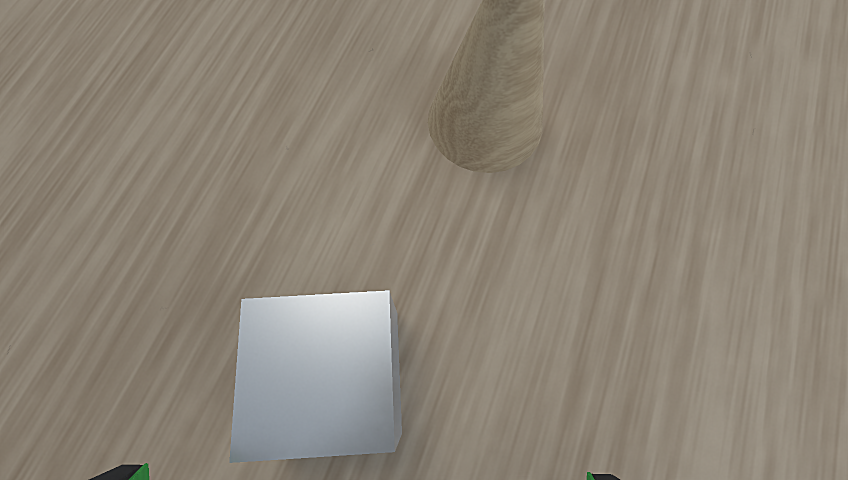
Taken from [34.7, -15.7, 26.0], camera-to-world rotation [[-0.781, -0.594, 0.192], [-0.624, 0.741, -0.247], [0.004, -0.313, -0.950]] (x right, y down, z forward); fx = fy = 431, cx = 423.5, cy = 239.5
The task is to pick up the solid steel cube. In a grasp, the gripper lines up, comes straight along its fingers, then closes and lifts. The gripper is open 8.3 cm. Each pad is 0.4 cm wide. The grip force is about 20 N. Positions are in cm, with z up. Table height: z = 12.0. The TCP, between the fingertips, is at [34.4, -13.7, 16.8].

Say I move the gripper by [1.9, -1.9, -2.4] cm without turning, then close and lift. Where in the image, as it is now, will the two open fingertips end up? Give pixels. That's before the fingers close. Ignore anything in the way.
[211, 340] and [526, 347]

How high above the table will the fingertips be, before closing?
2.4 cm

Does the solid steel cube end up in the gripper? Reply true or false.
true
